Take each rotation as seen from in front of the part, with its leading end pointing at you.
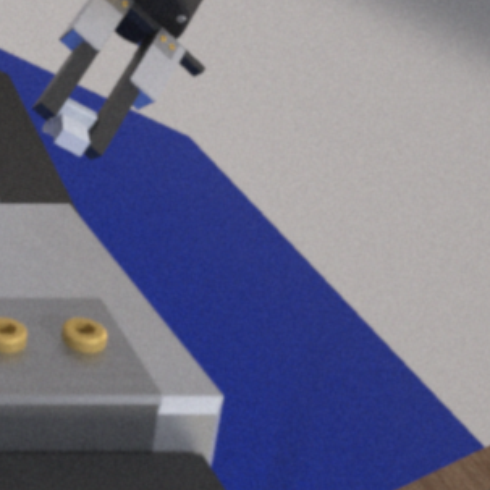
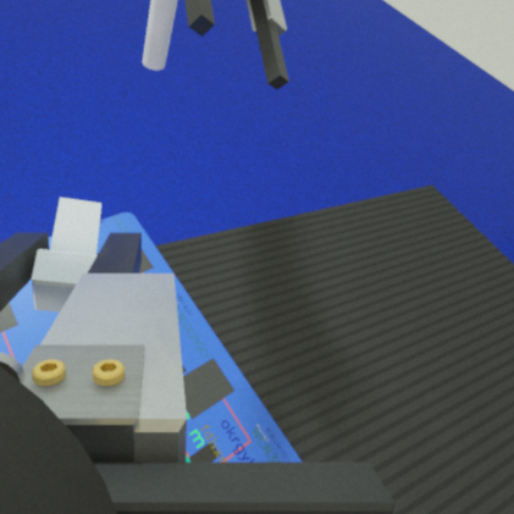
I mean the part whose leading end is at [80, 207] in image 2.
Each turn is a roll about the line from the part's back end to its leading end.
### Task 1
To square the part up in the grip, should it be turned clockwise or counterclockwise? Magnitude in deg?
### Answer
Clockwise, 13.4°
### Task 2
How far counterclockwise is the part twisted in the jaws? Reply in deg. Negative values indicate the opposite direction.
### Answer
13.4
